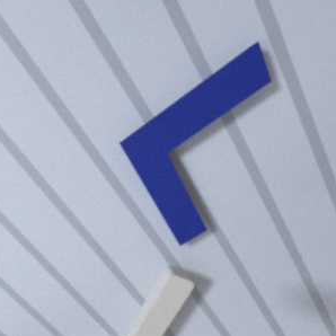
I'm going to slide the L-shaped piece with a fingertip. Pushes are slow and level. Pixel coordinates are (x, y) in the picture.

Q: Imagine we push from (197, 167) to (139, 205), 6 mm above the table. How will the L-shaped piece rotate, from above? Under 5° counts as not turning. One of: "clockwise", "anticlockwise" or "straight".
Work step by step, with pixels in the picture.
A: In the picture, it goes mostly left.
The center of mass is at (182, 152).
The push's line passes below the center of mass.
Pushing left, below the center of mass, turns it clockwise.
Answer: clockwise
